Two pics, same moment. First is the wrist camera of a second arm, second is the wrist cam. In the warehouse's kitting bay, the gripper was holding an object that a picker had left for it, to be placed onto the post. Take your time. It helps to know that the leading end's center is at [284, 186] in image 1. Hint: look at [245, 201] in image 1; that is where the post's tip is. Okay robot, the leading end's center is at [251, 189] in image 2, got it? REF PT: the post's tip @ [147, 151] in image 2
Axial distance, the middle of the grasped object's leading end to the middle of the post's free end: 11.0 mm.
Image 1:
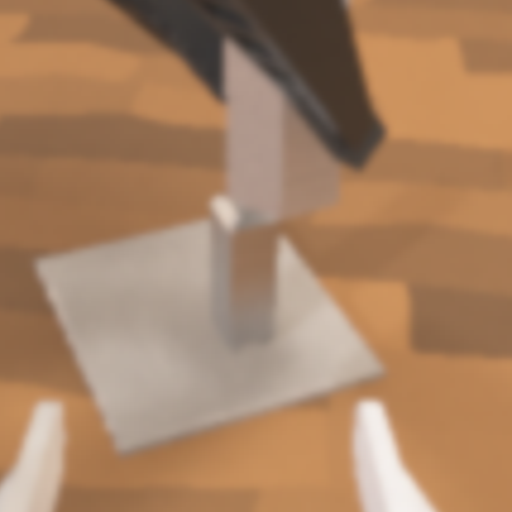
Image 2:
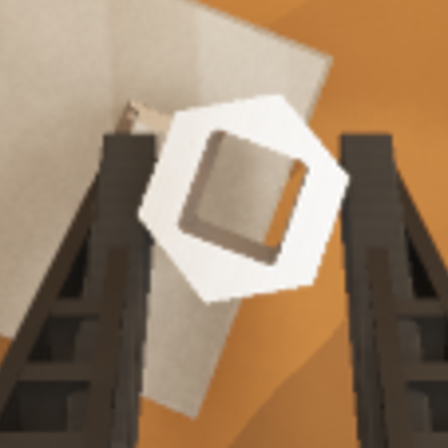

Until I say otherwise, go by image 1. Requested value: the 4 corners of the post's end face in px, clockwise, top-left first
[215, 194], [256, 184], [275, 208], [233, 218]
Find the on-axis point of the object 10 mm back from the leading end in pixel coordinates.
[285, 131]
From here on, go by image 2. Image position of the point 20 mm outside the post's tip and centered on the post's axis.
[138, 153]
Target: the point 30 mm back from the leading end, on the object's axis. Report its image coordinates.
[243, 196]
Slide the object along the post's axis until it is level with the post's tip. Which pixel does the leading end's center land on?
[250, 186]
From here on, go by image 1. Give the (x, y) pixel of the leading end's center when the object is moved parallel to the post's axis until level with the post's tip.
[281, 242]
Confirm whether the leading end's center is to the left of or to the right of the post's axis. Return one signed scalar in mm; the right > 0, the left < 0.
6.3
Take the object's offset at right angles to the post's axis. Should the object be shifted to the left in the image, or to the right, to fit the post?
It should be shifted to the left.
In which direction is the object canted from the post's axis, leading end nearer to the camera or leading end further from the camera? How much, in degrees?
nearer, 2°
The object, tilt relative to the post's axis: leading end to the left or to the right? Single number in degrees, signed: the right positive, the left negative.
1
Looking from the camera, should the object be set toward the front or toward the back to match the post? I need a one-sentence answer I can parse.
It should be set toward the back.
